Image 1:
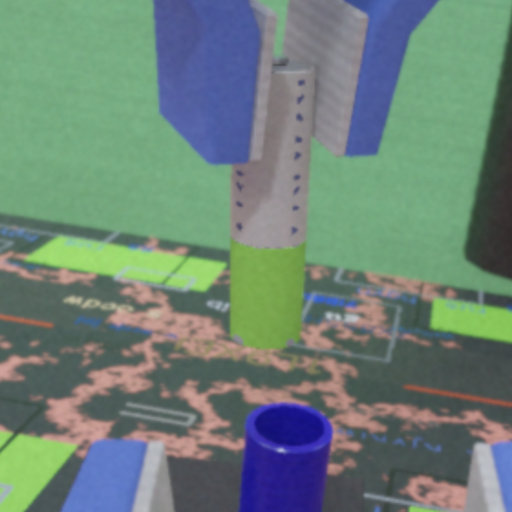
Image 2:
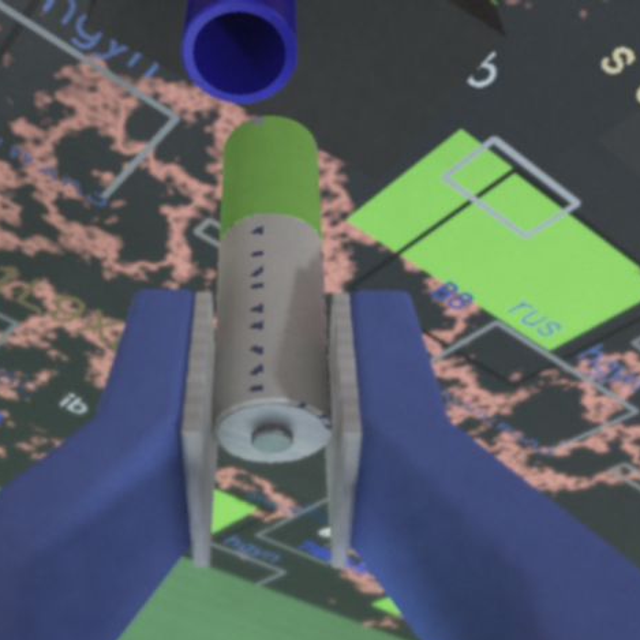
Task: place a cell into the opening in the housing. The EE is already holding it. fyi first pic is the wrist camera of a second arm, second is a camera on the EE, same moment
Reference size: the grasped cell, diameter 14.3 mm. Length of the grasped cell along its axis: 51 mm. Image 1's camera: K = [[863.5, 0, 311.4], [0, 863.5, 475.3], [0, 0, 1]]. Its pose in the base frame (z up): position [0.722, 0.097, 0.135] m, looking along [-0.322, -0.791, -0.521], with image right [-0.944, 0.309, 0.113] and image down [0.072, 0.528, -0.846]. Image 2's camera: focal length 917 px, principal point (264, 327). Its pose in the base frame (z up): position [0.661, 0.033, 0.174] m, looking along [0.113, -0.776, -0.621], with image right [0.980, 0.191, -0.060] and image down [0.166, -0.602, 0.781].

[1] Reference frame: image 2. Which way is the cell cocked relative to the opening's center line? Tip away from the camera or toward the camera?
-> Toward
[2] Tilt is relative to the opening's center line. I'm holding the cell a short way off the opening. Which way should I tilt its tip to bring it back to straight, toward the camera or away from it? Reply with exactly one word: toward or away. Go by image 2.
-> away
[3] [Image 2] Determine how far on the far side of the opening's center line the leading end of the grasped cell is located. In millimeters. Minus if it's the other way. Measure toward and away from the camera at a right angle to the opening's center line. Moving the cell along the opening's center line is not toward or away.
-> 4.4
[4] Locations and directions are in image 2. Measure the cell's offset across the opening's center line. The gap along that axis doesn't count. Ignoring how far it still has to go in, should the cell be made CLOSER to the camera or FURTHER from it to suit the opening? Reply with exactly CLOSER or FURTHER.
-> CLOSER
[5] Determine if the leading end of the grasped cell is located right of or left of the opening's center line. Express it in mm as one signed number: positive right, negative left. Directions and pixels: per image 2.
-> 5.4
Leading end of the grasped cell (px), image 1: (265, 336)
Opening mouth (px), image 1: (289, 425)
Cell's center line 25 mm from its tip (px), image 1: (269, 211)
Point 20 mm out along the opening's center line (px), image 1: (299, 343)
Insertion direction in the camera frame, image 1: [-0.11, 0.79, 0.60]
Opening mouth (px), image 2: (239, 54)
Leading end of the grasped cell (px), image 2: (270, 151)
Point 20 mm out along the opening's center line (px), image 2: (235, 125)
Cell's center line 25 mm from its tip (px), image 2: (271, 275)
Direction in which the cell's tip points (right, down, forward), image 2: [0.00, -0.79, 0.62]
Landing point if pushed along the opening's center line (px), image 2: (271, 79)
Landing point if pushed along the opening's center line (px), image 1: (258, 418)
